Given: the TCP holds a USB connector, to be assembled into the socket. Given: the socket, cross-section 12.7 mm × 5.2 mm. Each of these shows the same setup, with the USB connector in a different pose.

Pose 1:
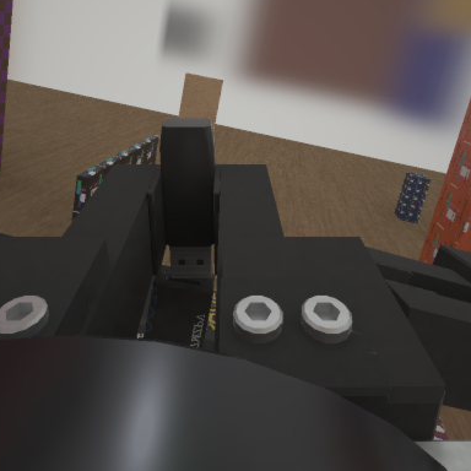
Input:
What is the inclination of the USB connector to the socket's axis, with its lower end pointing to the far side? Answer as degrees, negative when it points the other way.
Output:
+7
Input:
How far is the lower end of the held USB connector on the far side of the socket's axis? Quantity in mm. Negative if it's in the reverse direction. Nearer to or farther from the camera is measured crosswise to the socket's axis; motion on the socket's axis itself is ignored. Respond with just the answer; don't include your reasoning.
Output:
+0.3
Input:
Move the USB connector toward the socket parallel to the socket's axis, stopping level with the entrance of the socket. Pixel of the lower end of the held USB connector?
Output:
(191, 278)

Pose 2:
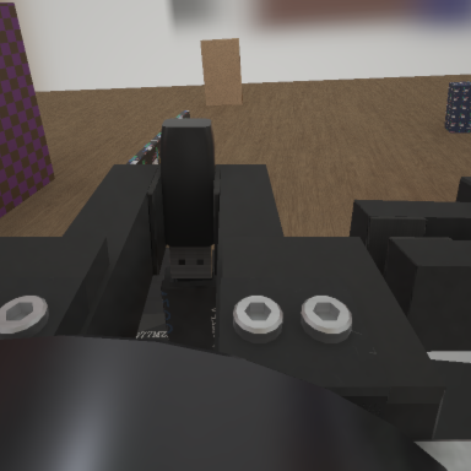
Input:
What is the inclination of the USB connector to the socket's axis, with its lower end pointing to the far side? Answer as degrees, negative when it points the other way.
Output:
+1
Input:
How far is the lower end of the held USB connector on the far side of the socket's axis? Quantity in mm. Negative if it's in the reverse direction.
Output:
-0.1
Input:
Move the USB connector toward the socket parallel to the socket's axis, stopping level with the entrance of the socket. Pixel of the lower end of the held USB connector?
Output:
(192, 275)

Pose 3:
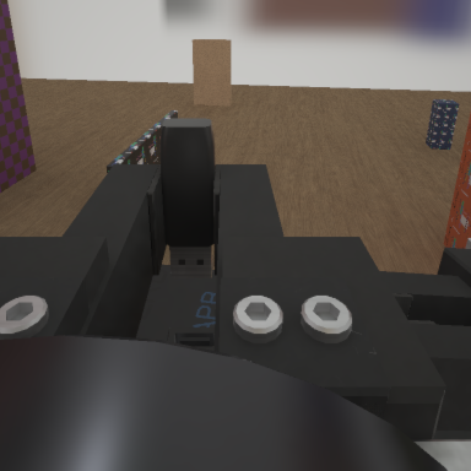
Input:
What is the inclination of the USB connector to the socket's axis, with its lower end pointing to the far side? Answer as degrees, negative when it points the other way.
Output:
0
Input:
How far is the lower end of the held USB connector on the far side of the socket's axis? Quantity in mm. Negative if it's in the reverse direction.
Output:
0.0
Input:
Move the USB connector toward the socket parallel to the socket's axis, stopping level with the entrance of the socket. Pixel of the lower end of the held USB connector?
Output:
(194, 339)

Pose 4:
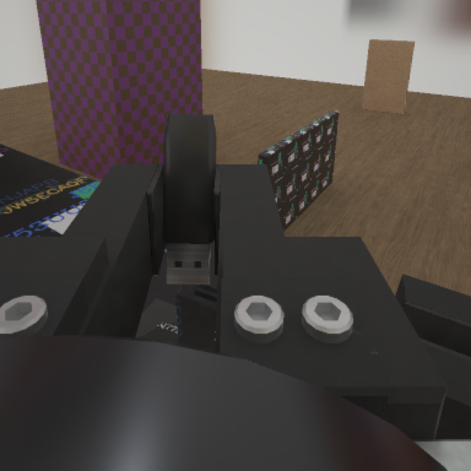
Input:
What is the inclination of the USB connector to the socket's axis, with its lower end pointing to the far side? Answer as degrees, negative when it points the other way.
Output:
-16
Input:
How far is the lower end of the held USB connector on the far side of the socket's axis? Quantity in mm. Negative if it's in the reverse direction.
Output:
-8.0
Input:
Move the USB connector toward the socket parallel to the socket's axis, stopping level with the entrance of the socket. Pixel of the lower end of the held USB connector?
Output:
(189, 313)

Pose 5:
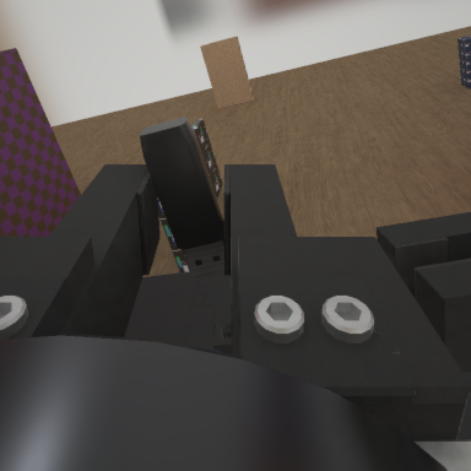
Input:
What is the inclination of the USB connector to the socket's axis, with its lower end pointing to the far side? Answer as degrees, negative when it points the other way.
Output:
0
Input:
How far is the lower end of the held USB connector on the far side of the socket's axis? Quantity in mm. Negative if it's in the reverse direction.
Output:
-2.0
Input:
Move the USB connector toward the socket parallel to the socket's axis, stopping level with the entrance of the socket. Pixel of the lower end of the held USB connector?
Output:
(235, 335)

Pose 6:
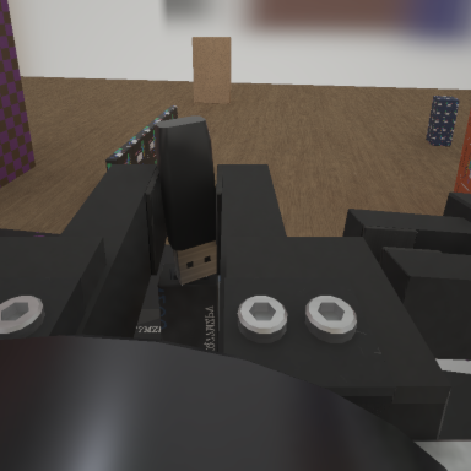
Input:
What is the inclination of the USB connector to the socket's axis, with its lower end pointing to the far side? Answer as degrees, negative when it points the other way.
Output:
-2
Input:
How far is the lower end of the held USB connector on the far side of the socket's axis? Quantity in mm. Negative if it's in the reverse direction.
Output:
-3.2
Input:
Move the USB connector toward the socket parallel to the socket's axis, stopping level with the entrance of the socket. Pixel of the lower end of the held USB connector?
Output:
(198, 280)
